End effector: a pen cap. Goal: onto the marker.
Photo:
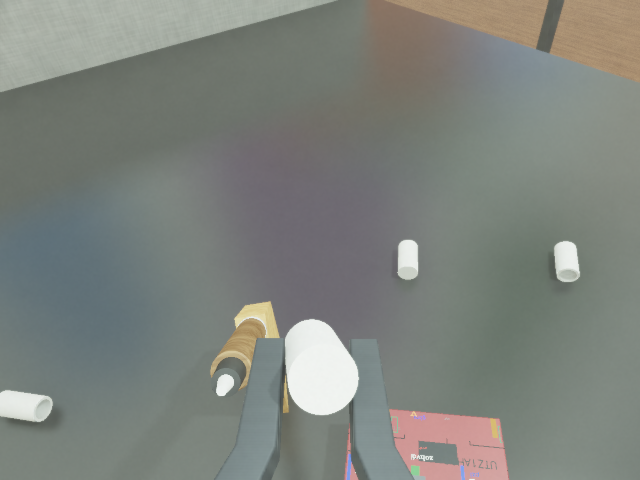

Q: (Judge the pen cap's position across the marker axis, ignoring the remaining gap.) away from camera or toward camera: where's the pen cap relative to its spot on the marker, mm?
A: toward camera, 22.4 mm
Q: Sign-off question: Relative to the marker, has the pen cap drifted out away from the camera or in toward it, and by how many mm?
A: In toward the camera, 22.4 mm
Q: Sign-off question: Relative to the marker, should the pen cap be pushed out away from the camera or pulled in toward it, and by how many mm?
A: Out away from the camera, 22.4 mm
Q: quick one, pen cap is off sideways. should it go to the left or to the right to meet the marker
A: to the left
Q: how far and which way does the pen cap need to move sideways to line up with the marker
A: 23.3 mm left
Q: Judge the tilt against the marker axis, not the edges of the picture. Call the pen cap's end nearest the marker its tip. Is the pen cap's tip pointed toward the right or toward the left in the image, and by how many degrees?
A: Toward the left, 4°
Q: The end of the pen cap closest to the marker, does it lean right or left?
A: It leans left.
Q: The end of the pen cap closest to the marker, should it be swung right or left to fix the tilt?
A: It should be swung right.
